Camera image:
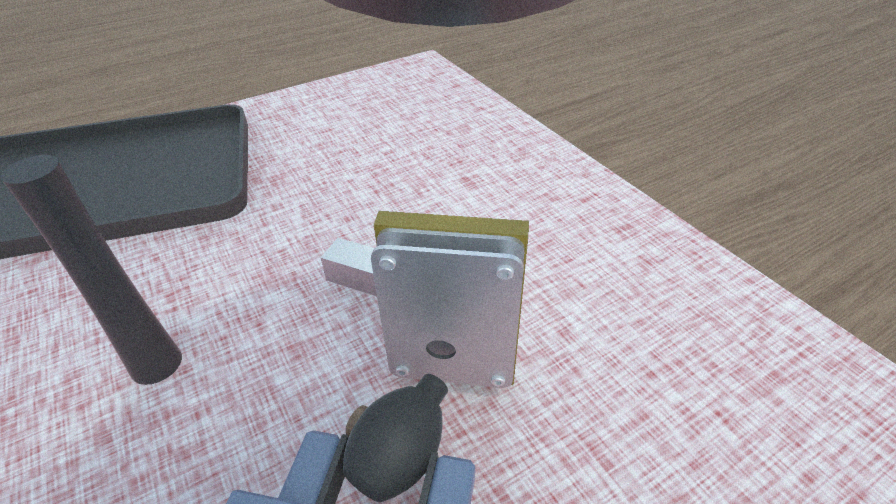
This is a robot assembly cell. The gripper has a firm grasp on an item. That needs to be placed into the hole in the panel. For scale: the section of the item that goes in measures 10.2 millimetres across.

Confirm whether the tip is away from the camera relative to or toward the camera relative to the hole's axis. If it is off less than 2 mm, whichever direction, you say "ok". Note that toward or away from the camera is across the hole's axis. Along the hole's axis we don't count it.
ok

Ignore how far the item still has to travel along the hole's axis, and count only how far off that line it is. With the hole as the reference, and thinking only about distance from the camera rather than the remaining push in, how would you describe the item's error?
Further from the camera than the target
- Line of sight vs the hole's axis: 54 degrees
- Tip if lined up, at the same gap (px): [435, 381]
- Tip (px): [436, 383]
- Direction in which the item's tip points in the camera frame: [0.53, -0.61, 0.59]

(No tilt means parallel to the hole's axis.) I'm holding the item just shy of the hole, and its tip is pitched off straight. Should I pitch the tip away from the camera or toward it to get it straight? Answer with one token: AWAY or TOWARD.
AWAY

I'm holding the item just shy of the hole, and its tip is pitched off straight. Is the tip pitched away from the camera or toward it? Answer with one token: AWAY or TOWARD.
TOWARD

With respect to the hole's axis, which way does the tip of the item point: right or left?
Right

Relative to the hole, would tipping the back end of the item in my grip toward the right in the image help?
Yes
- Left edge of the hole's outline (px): [426, 347]
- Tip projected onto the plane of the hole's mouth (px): [441, 352]
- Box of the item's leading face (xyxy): [424, 373, 447, 393]
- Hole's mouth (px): [440, 349]
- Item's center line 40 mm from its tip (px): [365, 482]

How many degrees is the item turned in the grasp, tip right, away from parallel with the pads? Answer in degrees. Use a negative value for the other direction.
+20
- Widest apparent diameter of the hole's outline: 30 px
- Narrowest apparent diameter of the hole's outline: 18 px
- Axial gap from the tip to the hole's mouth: 13.4 mm
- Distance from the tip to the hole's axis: 1.5 mm
